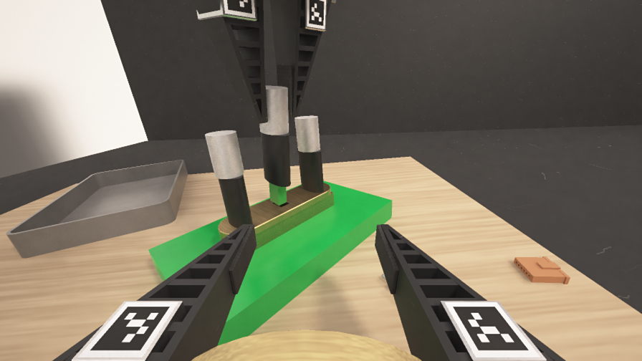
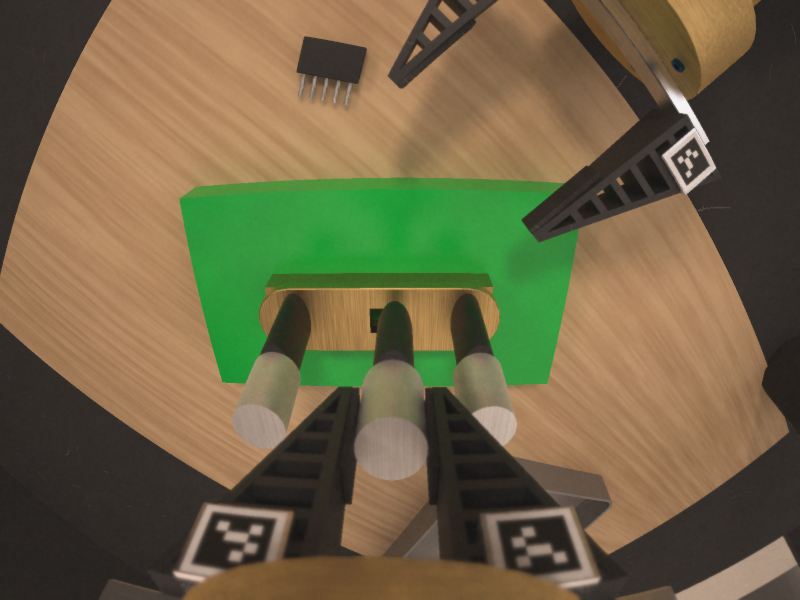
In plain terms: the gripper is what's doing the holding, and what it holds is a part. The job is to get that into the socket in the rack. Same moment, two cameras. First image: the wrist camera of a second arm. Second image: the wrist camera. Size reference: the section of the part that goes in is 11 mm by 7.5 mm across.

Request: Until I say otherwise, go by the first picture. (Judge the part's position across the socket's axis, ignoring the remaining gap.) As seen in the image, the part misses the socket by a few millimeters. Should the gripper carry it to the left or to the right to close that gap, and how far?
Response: To the right, 1.8 mm
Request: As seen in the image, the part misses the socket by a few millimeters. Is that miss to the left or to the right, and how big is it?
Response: To the left, 1.8 mm
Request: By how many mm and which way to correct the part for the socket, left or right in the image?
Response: 1.8 mm right
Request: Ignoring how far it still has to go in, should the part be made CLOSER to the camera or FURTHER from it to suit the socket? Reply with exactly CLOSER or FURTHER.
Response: FURTHER
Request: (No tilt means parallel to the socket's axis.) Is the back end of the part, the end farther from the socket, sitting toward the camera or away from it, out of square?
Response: Toward the camera
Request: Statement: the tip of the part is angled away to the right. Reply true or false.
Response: false
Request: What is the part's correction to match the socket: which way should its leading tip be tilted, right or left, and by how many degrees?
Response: Right, 5 degrees
